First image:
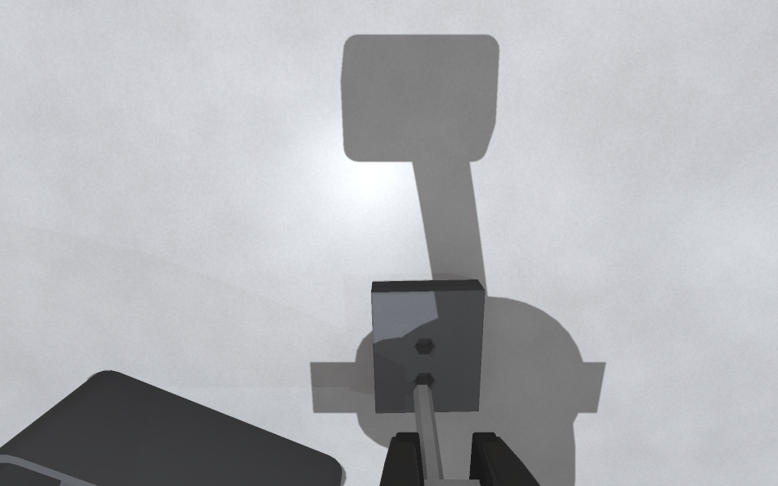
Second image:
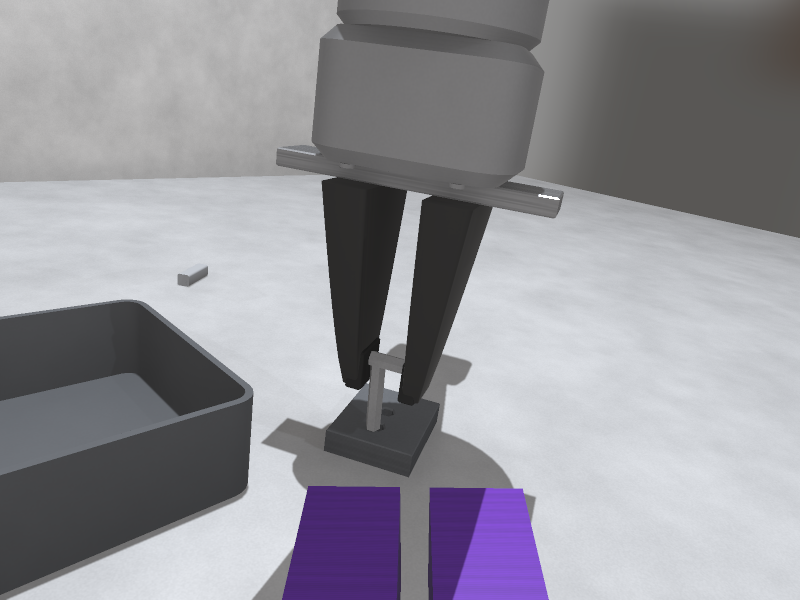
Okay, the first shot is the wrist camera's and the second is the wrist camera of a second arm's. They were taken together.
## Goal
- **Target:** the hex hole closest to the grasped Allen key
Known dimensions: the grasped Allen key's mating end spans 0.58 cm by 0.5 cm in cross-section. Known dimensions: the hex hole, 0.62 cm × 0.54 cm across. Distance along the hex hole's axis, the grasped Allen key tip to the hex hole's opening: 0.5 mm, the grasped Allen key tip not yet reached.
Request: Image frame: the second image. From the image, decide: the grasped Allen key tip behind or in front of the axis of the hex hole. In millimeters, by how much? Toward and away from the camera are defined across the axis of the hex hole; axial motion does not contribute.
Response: in front, 2.3 mm

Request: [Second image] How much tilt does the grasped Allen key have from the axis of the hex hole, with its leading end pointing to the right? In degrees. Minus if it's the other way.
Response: +2

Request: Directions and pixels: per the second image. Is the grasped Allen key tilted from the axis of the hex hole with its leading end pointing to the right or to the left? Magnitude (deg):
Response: right, 2°

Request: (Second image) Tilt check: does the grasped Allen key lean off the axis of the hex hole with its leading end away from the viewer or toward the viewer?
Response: away

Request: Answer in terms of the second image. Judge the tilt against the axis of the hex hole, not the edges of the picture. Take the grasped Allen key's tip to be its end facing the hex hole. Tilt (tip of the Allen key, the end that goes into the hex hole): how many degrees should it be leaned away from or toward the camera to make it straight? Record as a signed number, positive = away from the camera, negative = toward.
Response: -9°
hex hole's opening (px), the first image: [424, 381]
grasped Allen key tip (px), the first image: [422, 389]
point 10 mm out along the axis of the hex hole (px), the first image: [427, 403]
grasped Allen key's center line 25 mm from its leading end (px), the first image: [430, 467]
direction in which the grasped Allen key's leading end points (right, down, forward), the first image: [0.00, -0.41, 0.91]
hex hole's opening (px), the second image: [376, 425]
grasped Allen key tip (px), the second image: [372, 427]
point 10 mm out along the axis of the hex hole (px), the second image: [380, 403]
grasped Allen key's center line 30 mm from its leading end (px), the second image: [378, 362]
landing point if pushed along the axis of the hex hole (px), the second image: [372, 428]
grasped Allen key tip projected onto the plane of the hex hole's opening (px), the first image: [421, 388]

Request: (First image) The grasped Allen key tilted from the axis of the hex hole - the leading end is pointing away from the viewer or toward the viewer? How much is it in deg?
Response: toward, 9°

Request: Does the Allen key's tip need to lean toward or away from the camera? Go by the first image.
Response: It needs to lean away from the camera.
